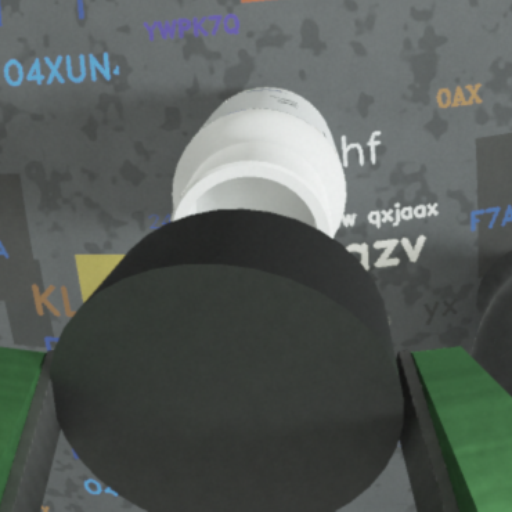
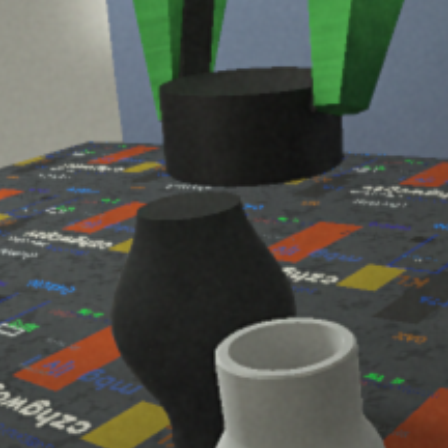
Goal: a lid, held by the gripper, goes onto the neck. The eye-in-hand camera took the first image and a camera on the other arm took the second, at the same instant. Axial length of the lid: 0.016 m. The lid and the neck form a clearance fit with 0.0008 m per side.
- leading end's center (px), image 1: [241, 340]
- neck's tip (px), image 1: [250, 240]
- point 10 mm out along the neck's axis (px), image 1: [246, 262]
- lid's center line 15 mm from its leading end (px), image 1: [221, 413]
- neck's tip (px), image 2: [285, 344]
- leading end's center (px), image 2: [254, 163]
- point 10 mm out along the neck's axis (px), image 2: [280, 299]
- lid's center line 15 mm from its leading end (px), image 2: [249, 85]
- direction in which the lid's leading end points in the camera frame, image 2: [0.04, 0.94, 0.35]
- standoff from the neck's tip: 38.0 mm
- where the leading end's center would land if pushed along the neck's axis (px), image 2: [274, 346]
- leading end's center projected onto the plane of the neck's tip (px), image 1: [259, 232]
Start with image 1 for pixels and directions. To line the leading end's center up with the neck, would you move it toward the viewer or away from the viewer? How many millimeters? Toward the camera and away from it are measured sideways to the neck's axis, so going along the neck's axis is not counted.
away, 1.8 mm
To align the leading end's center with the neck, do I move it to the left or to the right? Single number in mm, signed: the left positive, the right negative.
1.2
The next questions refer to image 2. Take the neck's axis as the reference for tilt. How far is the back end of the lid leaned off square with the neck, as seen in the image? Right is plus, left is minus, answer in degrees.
2.0°
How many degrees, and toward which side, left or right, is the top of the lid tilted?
2.0 degrees, right
